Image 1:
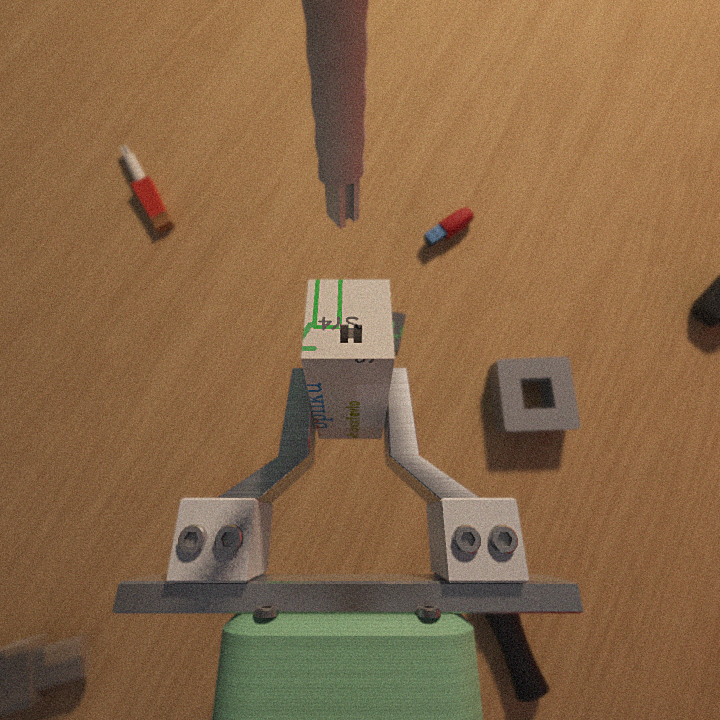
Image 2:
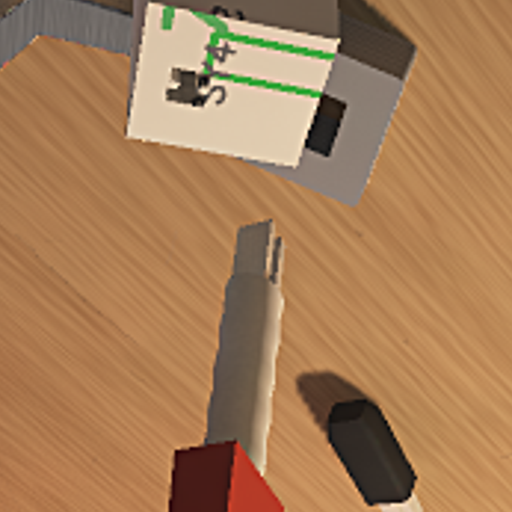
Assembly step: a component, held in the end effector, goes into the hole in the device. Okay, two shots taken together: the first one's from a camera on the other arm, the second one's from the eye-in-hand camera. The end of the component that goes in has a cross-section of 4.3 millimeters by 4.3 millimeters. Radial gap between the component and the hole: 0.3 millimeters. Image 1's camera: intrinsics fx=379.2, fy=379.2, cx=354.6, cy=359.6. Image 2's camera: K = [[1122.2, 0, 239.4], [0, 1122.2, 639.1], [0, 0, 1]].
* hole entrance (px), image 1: (350, 333)
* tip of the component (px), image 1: (343, 217)
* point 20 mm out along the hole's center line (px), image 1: (349, 265)
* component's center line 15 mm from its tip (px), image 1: (340, 137)
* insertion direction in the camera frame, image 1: [0.00, 0.54, 0.84]
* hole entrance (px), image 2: (187, 87)
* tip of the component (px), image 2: (262, 235)
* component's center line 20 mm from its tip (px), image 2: (244, 372)
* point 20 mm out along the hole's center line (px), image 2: (184, 210)
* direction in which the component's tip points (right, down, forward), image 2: [0.10, -0.91, 0.41]
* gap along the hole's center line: 23.2 mm
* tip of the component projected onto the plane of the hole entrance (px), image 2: (260, 92)
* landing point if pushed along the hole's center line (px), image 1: (345, 302)
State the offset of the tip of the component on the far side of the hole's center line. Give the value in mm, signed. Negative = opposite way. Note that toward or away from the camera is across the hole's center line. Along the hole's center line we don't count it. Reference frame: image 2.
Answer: 0.5
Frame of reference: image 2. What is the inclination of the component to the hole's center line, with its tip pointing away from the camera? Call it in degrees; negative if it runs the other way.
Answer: 1.1
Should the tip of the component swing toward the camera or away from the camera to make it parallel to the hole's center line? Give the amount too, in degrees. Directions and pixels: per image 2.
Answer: 1.1° toward
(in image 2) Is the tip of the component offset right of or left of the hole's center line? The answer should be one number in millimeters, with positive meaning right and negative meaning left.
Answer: 9.2
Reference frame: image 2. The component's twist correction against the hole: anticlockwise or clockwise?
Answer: The twist correction is clockwise.
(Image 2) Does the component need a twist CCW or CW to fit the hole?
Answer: It needs a 36.1° twist CW.
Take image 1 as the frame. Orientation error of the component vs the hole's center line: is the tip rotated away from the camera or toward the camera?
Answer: away
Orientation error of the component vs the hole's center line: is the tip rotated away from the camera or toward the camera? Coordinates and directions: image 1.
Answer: away
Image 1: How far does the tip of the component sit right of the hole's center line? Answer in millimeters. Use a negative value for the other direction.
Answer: -1.0
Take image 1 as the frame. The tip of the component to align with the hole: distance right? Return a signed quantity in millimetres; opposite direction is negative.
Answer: 1.0
